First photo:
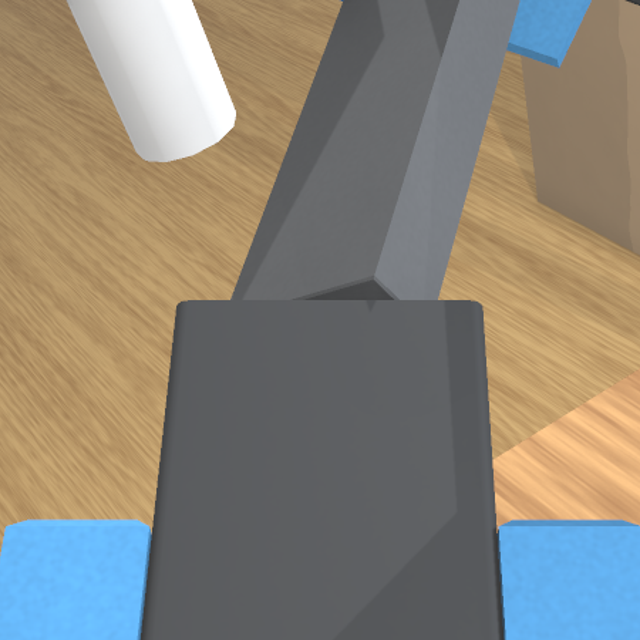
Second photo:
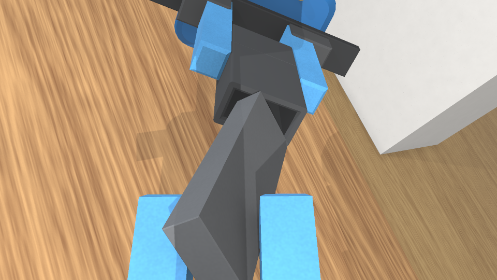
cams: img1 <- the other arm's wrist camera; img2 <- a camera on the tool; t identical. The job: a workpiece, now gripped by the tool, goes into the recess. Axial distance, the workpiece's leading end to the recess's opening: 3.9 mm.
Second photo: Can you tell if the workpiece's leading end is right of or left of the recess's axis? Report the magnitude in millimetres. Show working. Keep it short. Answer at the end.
Tip at [263, 122], recess at [260, 115]
Gap along the axis ≈ 3.9 mm
Pushed straight in, it lands at [262, 116]
Its miss has a component of 2.2 px right
Scale that way ≈ 2.71 px/mm
Offset = 2.2 / 2.71 = 0.8 mm
=> 0.8 mm right

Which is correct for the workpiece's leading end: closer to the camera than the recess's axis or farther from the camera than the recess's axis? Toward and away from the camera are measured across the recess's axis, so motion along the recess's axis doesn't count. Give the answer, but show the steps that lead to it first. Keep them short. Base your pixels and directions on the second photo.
The second photo: tip at [263, 122], recess at [260, 115]
The first photo: tip at [322, 326], recess at [331, 354]
Let g be the gap along the axis, d the offset away from the second photo's camera, and s the offset to the right in the second photo
s ≈ 0.8 mm
In the second photo it looks 2.5 mm out along the axis: 0.51 g + 0.86 d = 2.5
In the first photo it looks 3.0 mm out along the axis: 0.81 g - 0.53 d + 0.26 s = 3.0
Solving: g = 3.9 mm, d = 0.6 mm
=> Farther

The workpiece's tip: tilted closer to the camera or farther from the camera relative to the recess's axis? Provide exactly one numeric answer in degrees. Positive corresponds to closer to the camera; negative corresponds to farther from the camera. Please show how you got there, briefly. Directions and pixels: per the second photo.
Tip at [263, 122]
50 mm back along its center line: [233, 195]
If it were straight, that would be at [271, 217]
The difference has a component of 22.0 px closer to the camera
At about 2.79 px/mm, that's 22.0 / 2.79 = 7.9 mm
Its tail end leans asin(7.9 / 50) = 9° that way, so its tip points farther from the camera
=> -9

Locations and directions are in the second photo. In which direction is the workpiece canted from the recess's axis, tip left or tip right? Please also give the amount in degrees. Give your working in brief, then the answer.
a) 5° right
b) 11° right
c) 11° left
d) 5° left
Tip at [263, 122]
50 mm back along its center line: [233, 195]
If it were straight, that would be at [271, 217]
The difference has a component of 35.5 px left
At about 3.69 px/mm, that's 35.5 / 3.69 = 9.6 mm
Its tail end leans asin(9.6 / 50) = 11° that way, so its tip points right
=> b

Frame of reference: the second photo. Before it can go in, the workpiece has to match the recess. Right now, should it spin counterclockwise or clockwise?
counterclockwise

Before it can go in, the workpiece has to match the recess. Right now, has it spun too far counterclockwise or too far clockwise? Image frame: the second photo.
clockwise

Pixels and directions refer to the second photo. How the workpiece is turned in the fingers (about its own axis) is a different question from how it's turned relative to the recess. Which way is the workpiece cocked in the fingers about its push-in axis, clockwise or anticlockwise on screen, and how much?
anticlockwise, 28°

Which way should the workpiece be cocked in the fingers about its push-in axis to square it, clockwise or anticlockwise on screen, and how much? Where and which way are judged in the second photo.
clockwise, 28°

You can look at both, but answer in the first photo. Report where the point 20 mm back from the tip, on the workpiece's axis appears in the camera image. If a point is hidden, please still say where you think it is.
[368, 186]

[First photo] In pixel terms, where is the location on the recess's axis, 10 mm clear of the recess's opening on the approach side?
[333, 280]

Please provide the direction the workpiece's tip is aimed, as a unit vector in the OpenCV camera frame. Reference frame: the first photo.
[-0.24, 0.82, -0.51]

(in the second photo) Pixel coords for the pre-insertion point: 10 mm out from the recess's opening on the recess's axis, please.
[261, 130]

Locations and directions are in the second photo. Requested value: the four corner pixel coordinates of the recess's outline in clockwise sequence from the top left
[235, 90], [297, 113], [283, 138], [223, 117]

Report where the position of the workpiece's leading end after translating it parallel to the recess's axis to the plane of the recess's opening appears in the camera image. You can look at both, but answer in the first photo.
[321, 355]

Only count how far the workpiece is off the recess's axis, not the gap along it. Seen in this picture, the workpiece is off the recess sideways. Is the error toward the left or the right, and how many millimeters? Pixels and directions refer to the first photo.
Toward the left, 1.0 mm

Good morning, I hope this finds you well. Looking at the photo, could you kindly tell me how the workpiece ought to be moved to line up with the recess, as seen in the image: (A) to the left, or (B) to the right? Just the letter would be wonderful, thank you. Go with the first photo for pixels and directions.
B
